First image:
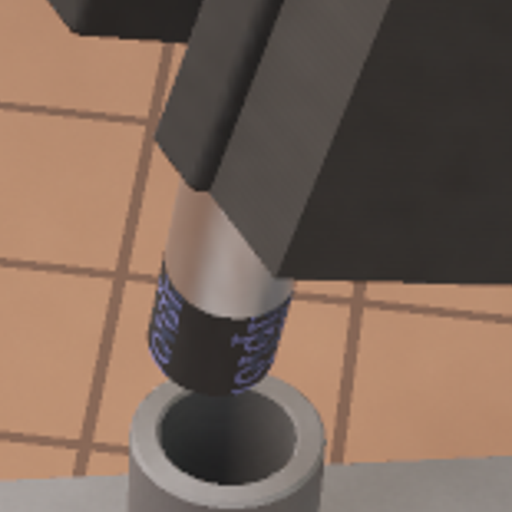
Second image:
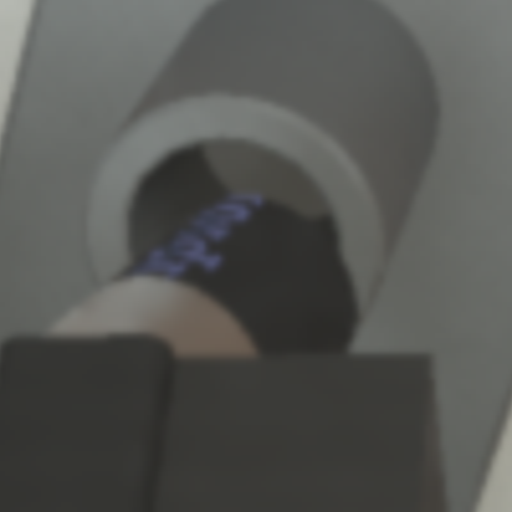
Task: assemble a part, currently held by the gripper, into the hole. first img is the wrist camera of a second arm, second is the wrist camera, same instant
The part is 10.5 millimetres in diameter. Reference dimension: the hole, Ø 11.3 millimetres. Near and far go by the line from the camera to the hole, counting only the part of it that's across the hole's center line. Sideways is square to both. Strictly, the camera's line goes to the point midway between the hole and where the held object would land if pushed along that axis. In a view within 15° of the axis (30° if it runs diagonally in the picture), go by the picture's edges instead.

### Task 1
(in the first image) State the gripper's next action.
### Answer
Swing the part's back end 6° to the left and 12° away from the viewer, pivoting on its tip. Shift the part 1.8 mm to the right and 2.6 mm toward the viewer. Then guide it straight in.
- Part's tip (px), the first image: [211, 343]
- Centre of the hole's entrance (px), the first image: [228, 432]
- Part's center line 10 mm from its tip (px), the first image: [229, 270]
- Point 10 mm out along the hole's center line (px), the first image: [234, 343]
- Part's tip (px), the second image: [264, 292]
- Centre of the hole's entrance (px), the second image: [231, 244]
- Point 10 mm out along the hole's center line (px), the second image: [191, 318]
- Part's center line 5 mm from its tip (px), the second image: [222, 329]
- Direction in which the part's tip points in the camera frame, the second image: [0.29, -0.43, 0.86]
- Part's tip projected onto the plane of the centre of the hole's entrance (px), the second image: [290, 238]
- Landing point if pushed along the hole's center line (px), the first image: [207, 408]
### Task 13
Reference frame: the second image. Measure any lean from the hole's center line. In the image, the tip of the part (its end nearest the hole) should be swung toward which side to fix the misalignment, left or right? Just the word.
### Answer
left
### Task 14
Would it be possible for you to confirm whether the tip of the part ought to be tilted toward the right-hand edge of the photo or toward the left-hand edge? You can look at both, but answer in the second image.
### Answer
It ought to be tilted toward the left-hand edge.
